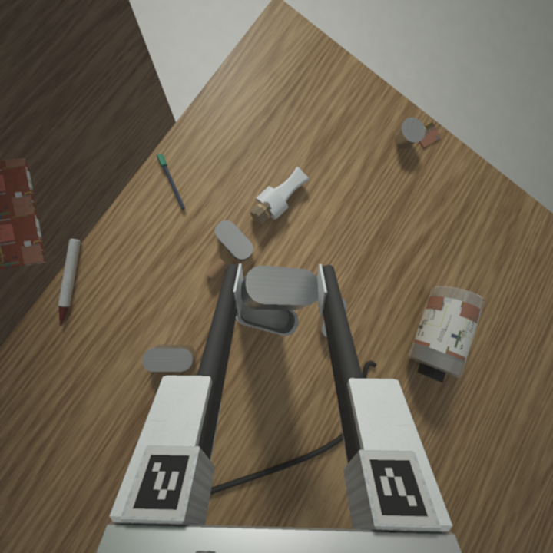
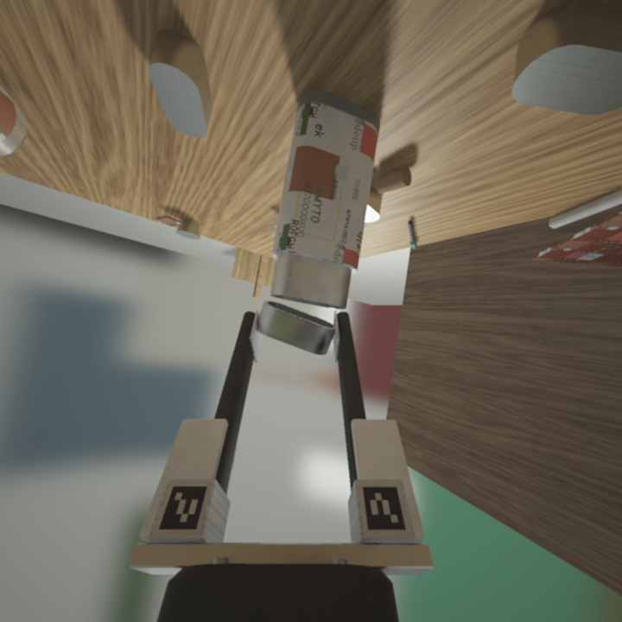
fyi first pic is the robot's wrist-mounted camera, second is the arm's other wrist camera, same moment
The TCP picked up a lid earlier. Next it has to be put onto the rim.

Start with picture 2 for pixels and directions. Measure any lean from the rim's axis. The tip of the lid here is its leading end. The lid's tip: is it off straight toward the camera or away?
Toward, by 15.0°.
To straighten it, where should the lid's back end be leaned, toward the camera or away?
It should be leaned toward the camera.
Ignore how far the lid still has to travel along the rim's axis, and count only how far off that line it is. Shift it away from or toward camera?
Toward
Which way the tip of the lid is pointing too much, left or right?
It points too much to the right.
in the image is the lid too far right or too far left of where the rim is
too far left
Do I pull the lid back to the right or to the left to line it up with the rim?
right
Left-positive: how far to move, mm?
-3.5 mm
